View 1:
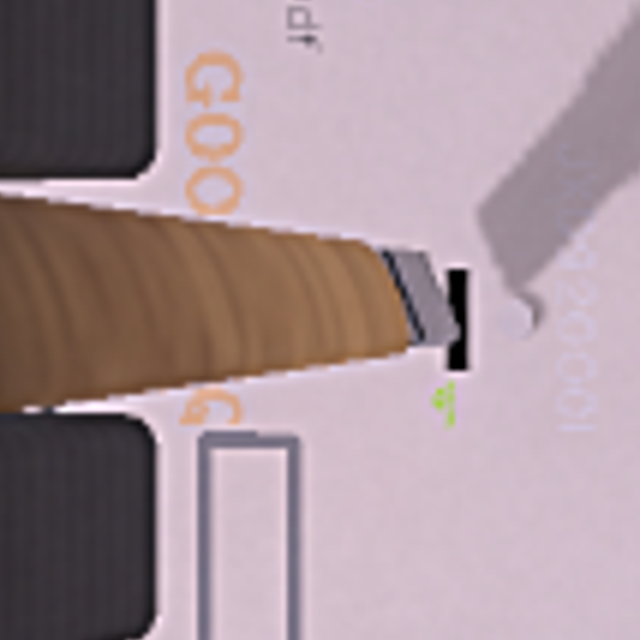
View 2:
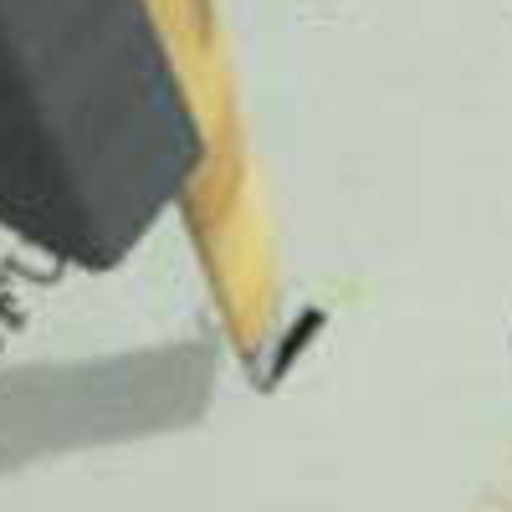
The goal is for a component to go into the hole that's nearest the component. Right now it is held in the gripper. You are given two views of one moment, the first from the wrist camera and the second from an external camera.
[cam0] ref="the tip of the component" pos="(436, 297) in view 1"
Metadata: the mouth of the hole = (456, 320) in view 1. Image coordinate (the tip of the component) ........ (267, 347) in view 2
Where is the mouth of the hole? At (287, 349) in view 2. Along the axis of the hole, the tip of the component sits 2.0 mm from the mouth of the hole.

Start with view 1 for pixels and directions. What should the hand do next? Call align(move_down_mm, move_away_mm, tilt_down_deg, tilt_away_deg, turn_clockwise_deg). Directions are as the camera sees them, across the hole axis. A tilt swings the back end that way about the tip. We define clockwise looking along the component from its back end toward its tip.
align(1.1, 0.1, 0, 0, 26)

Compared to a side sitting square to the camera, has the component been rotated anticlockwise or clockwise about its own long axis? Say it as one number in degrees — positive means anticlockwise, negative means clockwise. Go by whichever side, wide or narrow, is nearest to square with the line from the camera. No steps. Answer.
25.5
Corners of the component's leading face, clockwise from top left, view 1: (410, 258), (425, 250), (462, 337), (447, 345)
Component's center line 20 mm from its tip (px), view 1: (175, 297)
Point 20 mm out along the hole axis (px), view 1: (204, 324)
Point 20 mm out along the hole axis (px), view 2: (225, 146)
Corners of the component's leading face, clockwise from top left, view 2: (267, 303), (286, 305), (267, 391), (248, 389)
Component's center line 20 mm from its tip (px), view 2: (203, 143)
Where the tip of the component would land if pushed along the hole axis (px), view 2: (273, 366)
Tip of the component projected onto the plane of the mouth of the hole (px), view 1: (457, 297)
